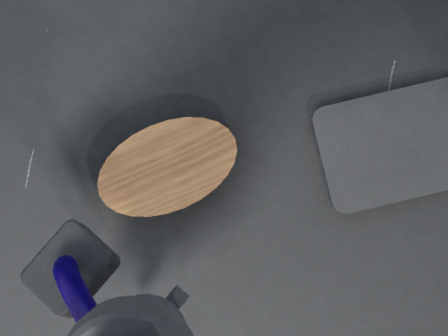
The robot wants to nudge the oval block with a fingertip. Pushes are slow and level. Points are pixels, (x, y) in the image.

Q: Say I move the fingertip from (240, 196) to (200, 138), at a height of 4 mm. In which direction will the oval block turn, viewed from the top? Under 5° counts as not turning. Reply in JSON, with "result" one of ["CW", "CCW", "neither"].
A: {"result": "CCW"}
